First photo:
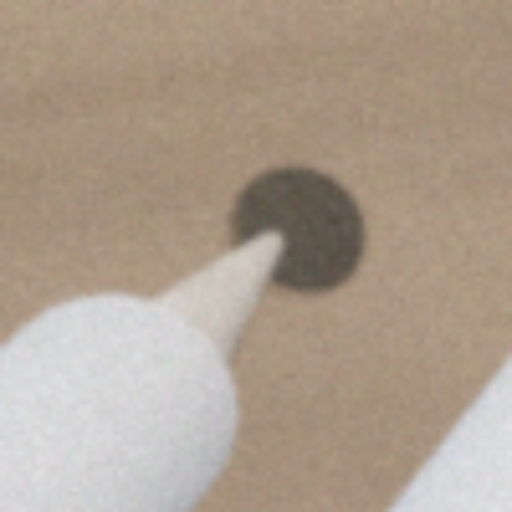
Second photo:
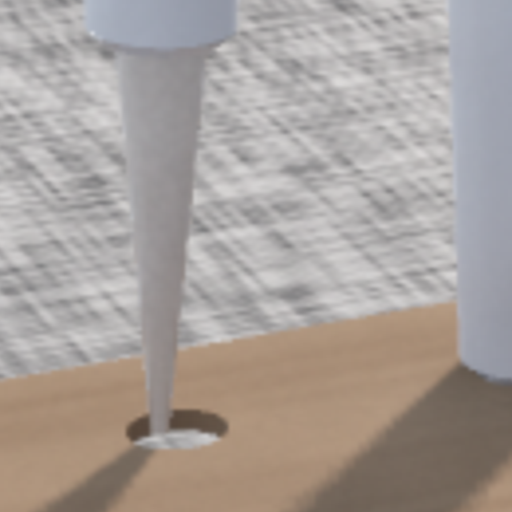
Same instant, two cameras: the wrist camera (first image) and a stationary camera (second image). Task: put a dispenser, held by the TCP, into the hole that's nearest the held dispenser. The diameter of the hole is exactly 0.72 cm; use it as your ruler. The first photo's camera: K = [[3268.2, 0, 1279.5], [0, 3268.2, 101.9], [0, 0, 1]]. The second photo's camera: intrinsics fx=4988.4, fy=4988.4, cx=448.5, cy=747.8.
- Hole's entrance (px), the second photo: x=176, y=429
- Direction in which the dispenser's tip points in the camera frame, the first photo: [-0.07, -0.20, 0.98]
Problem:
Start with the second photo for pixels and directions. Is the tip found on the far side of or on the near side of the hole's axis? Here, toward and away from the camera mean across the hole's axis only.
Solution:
Near side
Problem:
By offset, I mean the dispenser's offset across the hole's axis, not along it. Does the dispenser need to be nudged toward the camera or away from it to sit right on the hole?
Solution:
Away from it
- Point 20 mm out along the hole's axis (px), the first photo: x=173, y=337
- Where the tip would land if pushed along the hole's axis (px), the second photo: x=159, y=434
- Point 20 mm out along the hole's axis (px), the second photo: x=160, y=157
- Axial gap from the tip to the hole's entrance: 0.2 mm
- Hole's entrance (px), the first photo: x=296, y=233
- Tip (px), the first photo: x=271, y=244
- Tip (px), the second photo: x=159, y=431
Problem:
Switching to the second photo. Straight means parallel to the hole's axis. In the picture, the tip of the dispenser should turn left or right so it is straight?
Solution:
right
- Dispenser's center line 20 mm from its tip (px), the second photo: x=160, y=158
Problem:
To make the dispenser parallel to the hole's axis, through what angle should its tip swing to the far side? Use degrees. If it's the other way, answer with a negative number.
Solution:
1
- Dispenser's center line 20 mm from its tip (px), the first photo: x=172, y=349
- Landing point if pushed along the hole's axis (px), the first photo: x=272, y=243
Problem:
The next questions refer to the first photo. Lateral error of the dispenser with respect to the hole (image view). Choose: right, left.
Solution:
Left
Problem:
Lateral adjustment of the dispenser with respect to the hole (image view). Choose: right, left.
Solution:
Right
